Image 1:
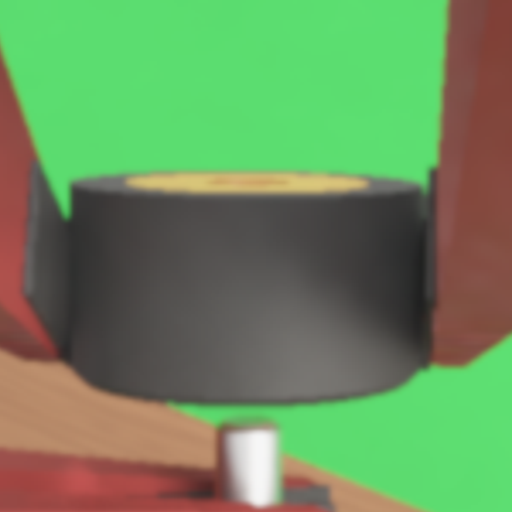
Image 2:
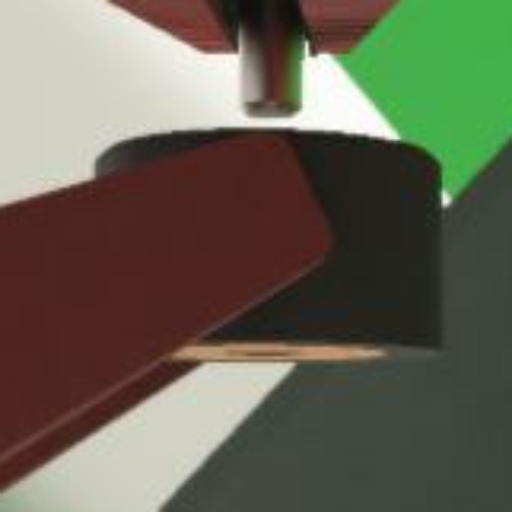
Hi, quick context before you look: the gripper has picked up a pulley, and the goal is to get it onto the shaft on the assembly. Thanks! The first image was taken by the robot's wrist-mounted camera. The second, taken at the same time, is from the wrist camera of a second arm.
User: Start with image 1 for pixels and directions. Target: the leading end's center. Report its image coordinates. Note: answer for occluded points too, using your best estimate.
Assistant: (247, 376)
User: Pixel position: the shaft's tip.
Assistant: (248, 419)
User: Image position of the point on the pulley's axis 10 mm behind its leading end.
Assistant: (247, 247)
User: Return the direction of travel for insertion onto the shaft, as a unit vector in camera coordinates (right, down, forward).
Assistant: [-0.01, 0.99, 0.17]
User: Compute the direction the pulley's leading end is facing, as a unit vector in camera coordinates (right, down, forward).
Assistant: [-0.01, 0.99, 0.17]
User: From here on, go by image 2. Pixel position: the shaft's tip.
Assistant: (270, 114)
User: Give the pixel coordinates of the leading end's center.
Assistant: (269, 157)
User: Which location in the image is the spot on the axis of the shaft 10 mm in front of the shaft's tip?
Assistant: (267, 242)
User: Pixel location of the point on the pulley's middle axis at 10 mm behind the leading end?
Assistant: (267, 287)
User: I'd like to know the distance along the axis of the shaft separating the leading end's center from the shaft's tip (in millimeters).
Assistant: 3.4 mm
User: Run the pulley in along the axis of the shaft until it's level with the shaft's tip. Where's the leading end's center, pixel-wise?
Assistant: (270, 114)
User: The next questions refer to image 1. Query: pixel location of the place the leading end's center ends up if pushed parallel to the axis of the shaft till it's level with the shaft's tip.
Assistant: (247, 419)
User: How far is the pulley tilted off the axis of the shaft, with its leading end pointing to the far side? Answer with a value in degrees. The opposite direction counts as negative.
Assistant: 0.0
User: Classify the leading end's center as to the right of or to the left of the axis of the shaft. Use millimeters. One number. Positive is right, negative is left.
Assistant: -0.1
